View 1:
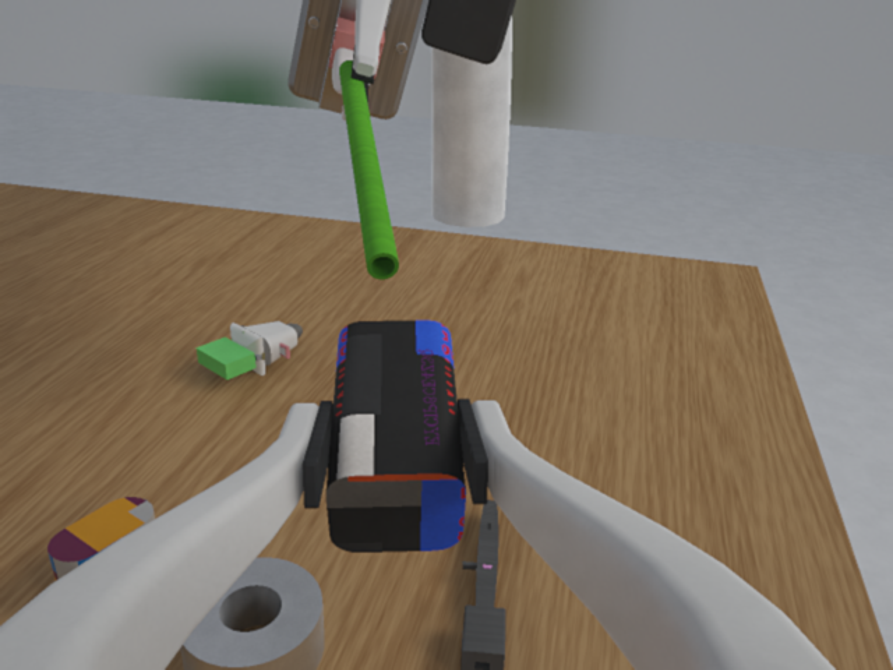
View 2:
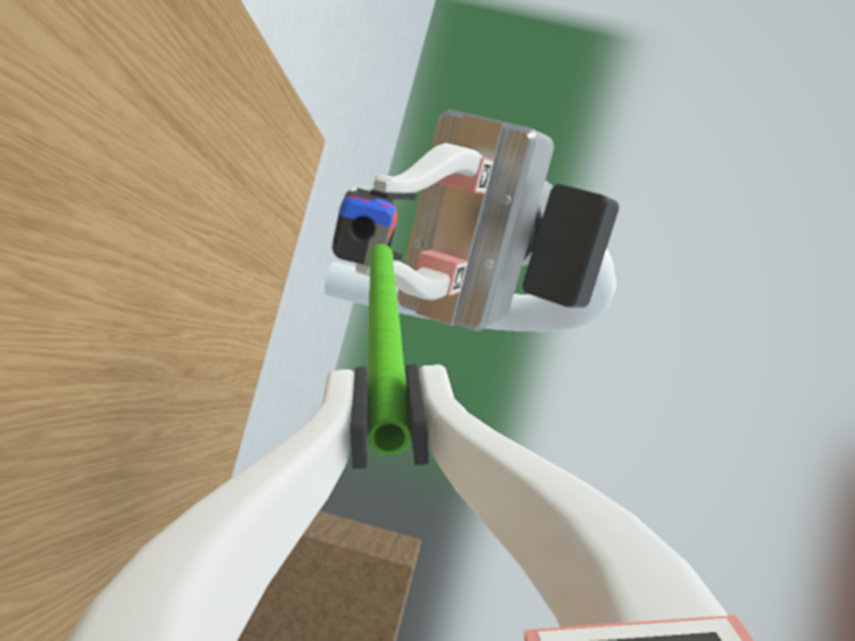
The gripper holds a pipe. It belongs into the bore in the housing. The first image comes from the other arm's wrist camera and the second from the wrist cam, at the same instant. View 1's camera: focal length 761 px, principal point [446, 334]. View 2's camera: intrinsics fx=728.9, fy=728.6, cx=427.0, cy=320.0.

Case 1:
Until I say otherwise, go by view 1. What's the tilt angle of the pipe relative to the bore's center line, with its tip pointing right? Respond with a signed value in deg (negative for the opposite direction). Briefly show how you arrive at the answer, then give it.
Tip at [382, 266]
50 mm back along its center line: [365, 162]
If it were straight, that would be at [384, 167]
The difference has a component of 18.6 px left
At about 3.58 px/mm, that's 18.6 / 3.58 = 5.2 mm
Its tail end leans asin(5.2 / 50) = 6° that way, so its tip points right
=> 6

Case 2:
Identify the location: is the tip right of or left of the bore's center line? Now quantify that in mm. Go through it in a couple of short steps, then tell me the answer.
Tip at [382, 266], bore at [403, 354]
Gap along the axis ≈ 23.0 mm
Pushed straight in, it lands at [382, 328]
Its miss has a component of 20.9 px left
Scale that way ≈ 4.76 px/mm
Offset = 20.9 / 4.76 = 4.4 mm
=> left, 4.4 mm

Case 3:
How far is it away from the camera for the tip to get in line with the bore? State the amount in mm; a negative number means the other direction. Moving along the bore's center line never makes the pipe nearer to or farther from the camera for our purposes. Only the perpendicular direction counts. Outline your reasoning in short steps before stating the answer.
Tip at [382, 266], bore at [403, 354]
Gap along the axis ≈ 23.0 mm
Pushed straight in, it lands at [382, 328]
Its miss has a component of 26.3 px closer to the camera
Scale that way ≈ 3.67 px/mm
Offset = 26.3 / 3.67 = 7.2 mm
=> 7.2

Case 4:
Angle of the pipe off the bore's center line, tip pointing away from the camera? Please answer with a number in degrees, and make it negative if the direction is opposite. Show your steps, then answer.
Tip at [382, 266]
50 mm back along its center line: [365, 162]
If it were straight, that would be at [384, 167]
The difference has a component of 4.6 px closer to the camera
At about 3.27 px/mm, that's 4.6 / 3.27 = 1.4 mm
Its tail end leans asin(1.4 / 50) = 2° that way, so its tip points farther from the camera
=> 2
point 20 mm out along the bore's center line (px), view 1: [402, 299]
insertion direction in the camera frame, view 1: [0.06, 0.63, -0.78]
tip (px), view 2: [380, 255]
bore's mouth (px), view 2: [363, 228]
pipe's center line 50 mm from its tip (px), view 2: [383, 307]
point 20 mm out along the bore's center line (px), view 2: [362, 236]
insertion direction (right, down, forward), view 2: [-0.07, -0.25, 0.96]
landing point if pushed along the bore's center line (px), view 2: [380, 244]

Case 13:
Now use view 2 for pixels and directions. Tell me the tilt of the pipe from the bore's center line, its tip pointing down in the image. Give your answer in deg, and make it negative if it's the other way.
-6
